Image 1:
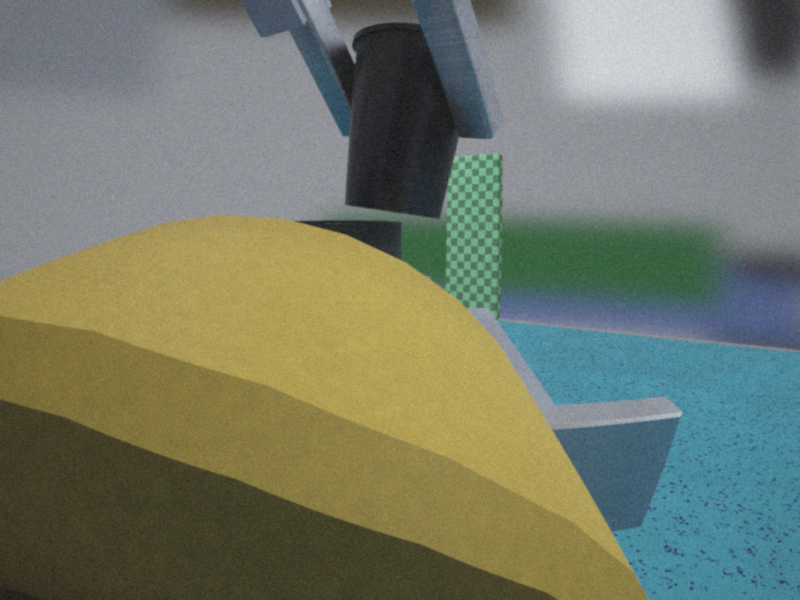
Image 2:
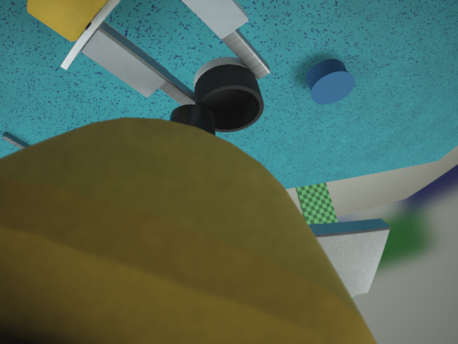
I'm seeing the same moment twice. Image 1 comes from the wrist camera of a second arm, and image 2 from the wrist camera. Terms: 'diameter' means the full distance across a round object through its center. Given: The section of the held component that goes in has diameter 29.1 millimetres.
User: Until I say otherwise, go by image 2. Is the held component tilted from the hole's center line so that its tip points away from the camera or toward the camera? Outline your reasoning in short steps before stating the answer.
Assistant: If it were straight, the held component would be seen about 48° from end-on
It's seen about 54° from end-on
Its rear end leans 54 - 48 = 6° away from the camera, so its tip points toward the camera
Final answer: toward
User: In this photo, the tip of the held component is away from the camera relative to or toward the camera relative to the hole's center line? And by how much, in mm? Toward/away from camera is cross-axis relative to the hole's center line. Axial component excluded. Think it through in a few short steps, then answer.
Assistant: Image 2: tip at (192, 117), hole at (230, 111)
Image 1: tip at (392, 211), hole at (332, 221)
Let g be the gap along the axis, d the offset away from image 2's camera, and s the offset to the right in image 2
s ≈ -25.8 mm
In image 2 it looks -0.3 mm out along the axis: 0.74 g + 0.67 d + 0.07 s = -0.3
In image 1 it looks 3.0 mm out along the axis: 1.0 g + 0.02 d + 0.02 s = 3.0
Solving: g = 3.5 mm, d = -1.7 mm
Final answer: toward, 1.7 mm
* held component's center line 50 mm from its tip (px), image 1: (416, 56)
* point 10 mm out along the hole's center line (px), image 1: (332, 192)
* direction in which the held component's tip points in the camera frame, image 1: [-0.15, 0.97, 0.17]
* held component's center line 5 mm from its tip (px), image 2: (191, 123)
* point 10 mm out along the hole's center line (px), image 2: (232, 122)
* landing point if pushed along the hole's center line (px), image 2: (192, 114)
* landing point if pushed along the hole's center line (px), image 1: (392, 223)
